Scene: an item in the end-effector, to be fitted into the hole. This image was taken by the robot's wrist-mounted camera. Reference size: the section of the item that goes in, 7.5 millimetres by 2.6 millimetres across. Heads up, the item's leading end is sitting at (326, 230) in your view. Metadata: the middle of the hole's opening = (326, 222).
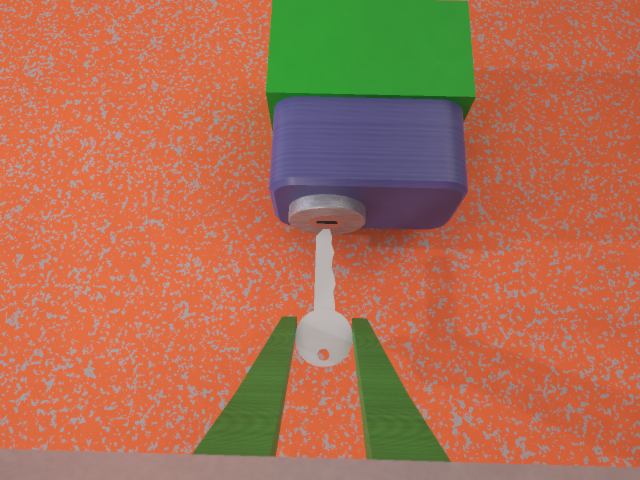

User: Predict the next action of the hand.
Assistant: It's lined up and straight, so guide it straight in.
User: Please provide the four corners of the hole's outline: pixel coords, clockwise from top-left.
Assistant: (316, 220), (337, 221), (337, 223), (316, 223)
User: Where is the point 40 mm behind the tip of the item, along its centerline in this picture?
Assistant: (323, 339)
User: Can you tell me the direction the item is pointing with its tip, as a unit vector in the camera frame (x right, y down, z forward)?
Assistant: [0.03, -0.95, 0.32]
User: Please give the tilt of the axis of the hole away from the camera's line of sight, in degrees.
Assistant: 69°
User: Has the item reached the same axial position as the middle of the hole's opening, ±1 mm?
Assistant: No
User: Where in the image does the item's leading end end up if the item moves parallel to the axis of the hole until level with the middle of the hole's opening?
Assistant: (326, 222)
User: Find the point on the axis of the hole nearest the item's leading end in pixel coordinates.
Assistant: (326, 230)
